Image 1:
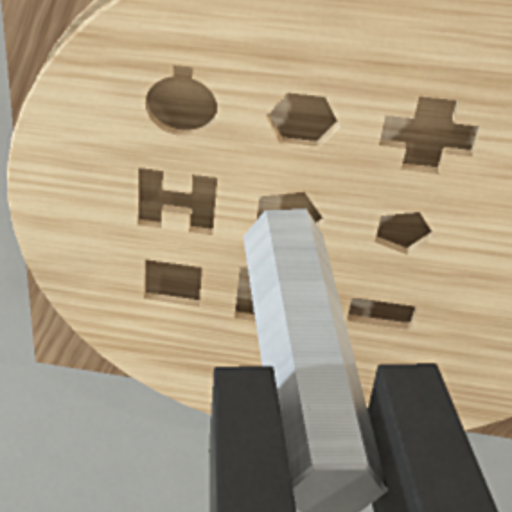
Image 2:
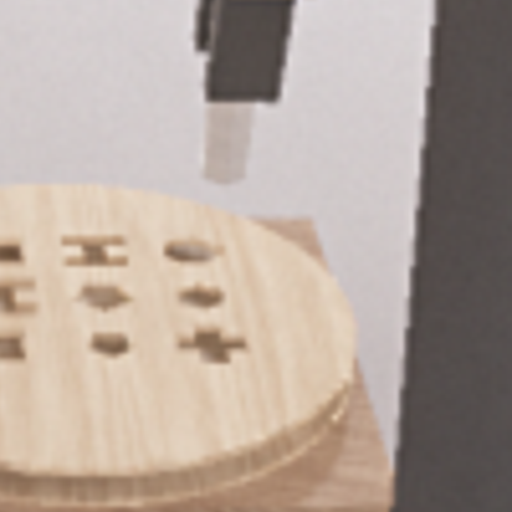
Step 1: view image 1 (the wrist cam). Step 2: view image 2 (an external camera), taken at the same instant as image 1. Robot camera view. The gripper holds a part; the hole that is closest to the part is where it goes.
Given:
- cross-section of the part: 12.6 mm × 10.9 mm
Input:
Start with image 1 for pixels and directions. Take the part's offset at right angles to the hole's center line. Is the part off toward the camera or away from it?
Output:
toward

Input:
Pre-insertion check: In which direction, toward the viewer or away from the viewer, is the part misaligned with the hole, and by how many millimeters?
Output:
Toward the viewer, 3 mm

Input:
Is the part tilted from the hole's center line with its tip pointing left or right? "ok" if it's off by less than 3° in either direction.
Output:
left

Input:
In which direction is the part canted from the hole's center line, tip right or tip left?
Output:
left

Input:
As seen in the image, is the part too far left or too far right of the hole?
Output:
Too far left

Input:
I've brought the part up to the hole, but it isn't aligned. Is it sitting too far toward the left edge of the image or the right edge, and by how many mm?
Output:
The left edge, 2 mm
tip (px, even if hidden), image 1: (282, 233)
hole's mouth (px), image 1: (303, 121)
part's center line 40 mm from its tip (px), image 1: (329, 466)
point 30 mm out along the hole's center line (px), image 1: (297, 228)
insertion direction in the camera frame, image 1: [0.17, -0.58, 0.80]
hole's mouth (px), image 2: (200, 296)
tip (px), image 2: (221, 172)
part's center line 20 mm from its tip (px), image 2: (230, 109)
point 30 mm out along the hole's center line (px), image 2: (209, 193)
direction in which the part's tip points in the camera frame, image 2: [-0.17, 0.78, 0.60]
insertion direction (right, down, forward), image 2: [-0.12, 0.88, 0.45]
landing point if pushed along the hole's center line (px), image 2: (211, 291)
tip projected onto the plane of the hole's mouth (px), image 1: (292, 106)
